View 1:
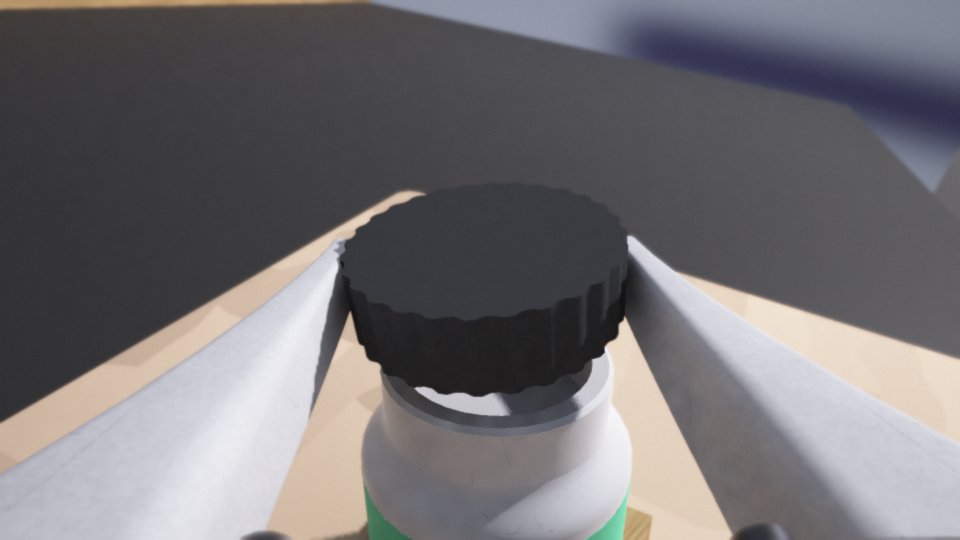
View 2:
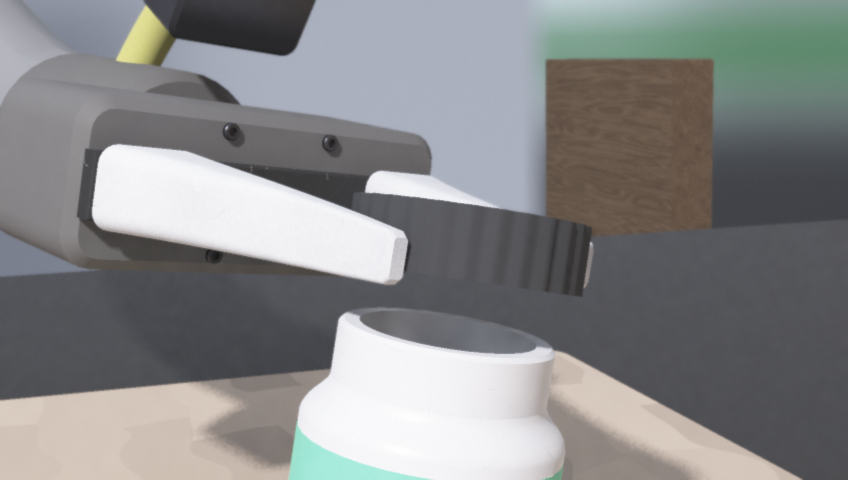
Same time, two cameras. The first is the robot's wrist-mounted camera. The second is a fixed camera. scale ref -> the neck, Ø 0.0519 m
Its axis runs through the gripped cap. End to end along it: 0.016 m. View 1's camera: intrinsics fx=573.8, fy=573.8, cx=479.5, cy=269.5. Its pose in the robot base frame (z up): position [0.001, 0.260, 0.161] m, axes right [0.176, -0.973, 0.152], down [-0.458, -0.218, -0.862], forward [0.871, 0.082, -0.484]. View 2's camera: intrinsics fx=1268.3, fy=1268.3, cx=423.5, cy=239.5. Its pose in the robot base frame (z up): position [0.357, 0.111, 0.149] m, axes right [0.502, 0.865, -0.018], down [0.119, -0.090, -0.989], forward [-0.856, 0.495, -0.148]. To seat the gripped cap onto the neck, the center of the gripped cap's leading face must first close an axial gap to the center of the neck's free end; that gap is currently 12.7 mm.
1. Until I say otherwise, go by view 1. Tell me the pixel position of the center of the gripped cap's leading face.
(488, 304)

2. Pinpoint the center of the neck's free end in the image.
(496, 354)

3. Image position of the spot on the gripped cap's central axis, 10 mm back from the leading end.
(484, 264)

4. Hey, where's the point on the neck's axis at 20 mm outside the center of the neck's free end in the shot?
(497, 273)

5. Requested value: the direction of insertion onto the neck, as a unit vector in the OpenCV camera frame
[0.00, 0.91, 0.41]

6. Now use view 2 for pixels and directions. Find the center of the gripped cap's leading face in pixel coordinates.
(462, 279)

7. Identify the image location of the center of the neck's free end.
(447, 331)

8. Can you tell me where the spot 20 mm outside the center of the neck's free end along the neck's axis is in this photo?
(461, 248)

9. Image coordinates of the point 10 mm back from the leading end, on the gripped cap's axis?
(468, 237)

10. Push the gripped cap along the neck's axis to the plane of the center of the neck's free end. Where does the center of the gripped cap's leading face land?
(454, 331)

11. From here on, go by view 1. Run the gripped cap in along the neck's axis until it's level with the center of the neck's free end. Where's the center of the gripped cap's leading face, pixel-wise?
(488, 354)

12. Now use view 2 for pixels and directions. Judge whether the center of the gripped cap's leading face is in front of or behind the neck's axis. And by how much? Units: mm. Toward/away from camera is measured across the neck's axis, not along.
1 mm behind

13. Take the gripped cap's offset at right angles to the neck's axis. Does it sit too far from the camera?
Yes.

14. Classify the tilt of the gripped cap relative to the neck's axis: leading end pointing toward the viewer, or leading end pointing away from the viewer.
toward

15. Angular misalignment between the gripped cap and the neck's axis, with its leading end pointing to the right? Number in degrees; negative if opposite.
1

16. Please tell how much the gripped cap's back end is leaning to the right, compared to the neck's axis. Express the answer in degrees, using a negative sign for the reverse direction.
-1
